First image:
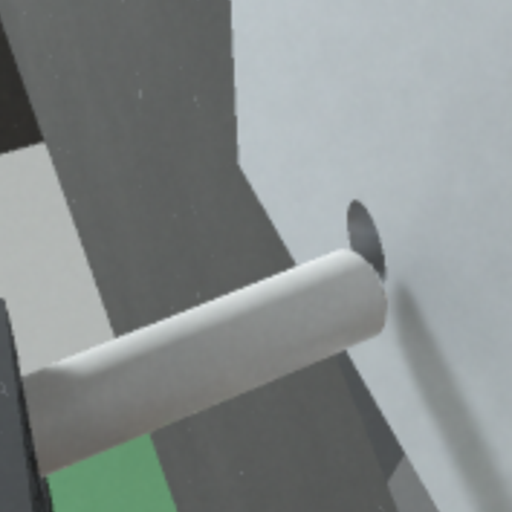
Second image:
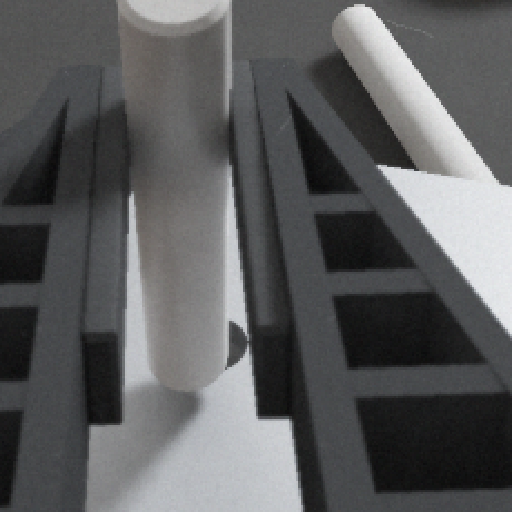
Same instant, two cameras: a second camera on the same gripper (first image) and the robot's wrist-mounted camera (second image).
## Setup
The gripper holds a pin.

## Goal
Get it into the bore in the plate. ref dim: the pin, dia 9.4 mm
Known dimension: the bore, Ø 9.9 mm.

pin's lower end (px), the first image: (361, 291)
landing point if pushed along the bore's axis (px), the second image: (188, 374)
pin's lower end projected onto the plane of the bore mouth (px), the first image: (388, 284)
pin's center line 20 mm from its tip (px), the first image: (189, 362)
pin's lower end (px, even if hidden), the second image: (187, 358)
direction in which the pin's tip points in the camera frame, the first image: [0.90, -0.36, 0.26]
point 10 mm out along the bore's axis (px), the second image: (203, 280)
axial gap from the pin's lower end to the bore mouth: 3 mm
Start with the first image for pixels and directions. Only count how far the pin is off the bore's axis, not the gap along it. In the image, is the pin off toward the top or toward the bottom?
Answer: Bottom
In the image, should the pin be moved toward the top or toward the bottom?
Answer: Top
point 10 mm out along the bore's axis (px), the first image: (271, 273)
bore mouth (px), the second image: (206, 343)
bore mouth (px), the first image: (365, 246)
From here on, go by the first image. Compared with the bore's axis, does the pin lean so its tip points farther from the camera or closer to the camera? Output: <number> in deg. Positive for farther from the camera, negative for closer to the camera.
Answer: 15
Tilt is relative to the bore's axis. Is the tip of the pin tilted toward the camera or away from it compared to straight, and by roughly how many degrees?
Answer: Away from the camera, 15°
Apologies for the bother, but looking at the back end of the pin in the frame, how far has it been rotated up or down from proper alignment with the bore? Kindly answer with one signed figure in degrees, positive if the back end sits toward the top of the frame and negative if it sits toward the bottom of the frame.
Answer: -5°
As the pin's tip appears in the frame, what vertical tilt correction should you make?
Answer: Tip tilted down
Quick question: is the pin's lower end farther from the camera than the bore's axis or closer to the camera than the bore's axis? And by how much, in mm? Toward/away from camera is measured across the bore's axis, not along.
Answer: 4 mm closer
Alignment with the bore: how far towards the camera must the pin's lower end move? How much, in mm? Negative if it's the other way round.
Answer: -4
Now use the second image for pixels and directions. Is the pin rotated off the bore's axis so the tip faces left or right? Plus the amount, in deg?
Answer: 1 degree left
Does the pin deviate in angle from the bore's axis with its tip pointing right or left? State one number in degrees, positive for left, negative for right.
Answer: 1
